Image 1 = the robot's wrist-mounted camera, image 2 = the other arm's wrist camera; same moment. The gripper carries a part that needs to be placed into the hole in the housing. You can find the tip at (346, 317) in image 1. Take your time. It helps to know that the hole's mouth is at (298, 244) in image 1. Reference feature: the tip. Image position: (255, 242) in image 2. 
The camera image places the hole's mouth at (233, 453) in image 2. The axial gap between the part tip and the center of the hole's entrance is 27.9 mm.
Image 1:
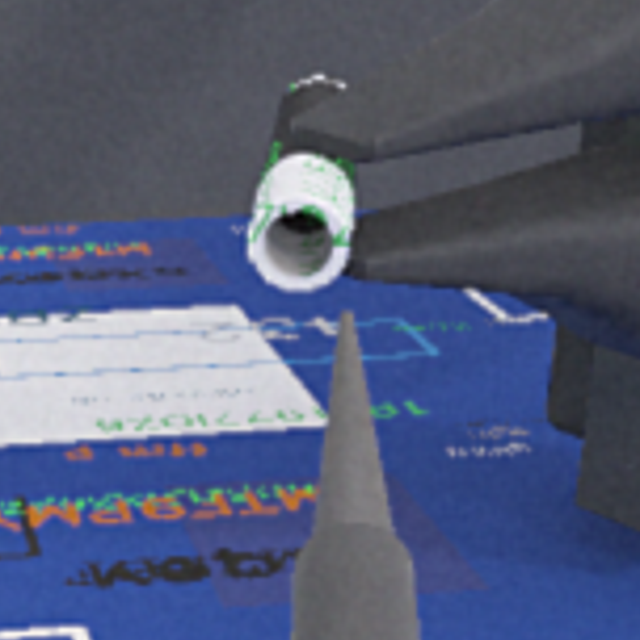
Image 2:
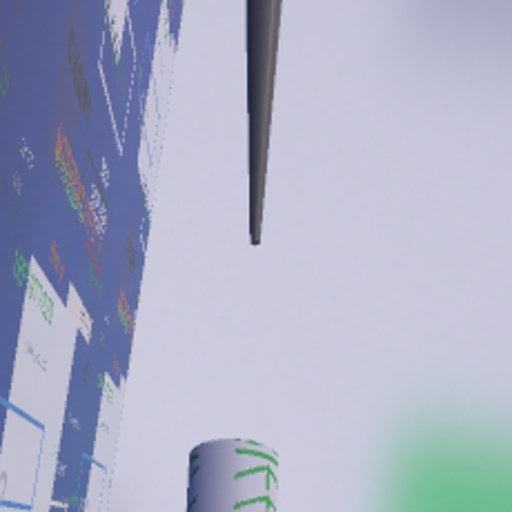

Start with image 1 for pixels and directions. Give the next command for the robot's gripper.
Swing the part's tail end 2 degrees to the left, pivoting on its tip. Move the part 6.0 mm to the left and 2.1 mm further from the camera. Then guide it straight in.
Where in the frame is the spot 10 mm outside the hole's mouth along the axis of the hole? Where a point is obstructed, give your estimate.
(293, 273)
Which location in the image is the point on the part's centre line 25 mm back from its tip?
(349, 414)
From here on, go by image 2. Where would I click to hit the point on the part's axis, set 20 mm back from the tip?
(259, 116)
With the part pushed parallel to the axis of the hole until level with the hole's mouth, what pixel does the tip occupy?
(248, 436)
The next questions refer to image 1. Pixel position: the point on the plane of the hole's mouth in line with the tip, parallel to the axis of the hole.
(353, 232)
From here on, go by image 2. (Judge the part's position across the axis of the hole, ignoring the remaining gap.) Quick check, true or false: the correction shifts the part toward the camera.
False
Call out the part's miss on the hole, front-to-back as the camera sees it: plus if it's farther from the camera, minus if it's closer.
-6.1 mm
